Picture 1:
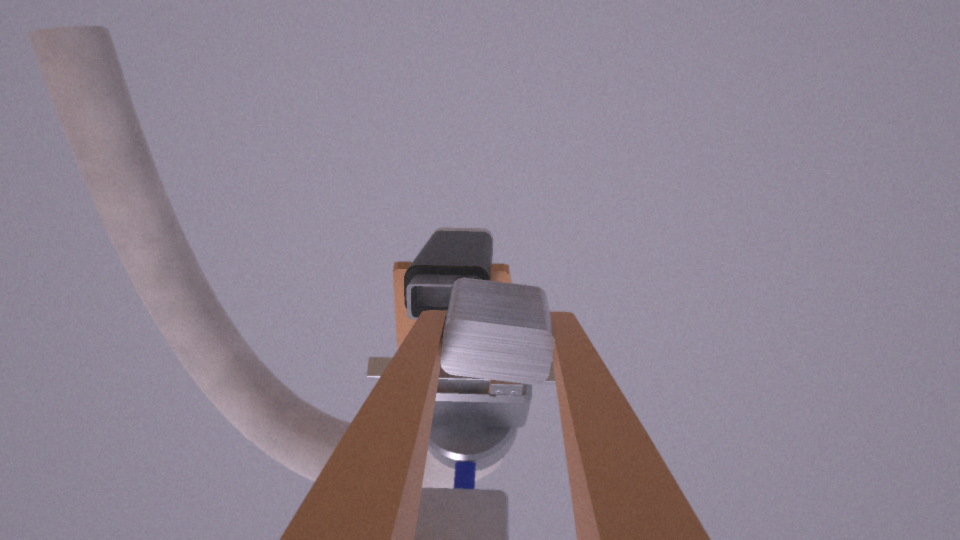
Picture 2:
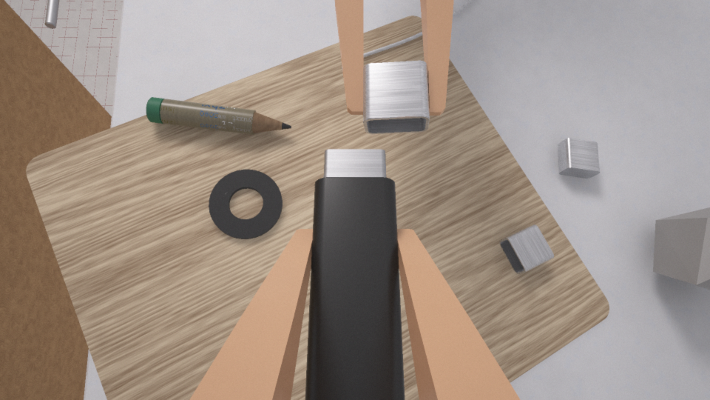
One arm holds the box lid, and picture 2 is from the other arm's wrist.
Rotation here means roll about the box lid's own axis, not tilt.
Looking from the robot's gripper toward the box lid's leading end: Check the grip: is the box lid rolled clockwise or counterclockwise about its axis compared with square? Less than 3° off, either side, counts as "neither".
clockwise

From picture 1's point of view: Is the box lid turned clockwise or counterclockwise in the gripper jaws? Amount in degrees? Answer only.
clockwise, 7°

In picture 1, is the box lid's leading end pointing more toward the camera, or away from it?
away
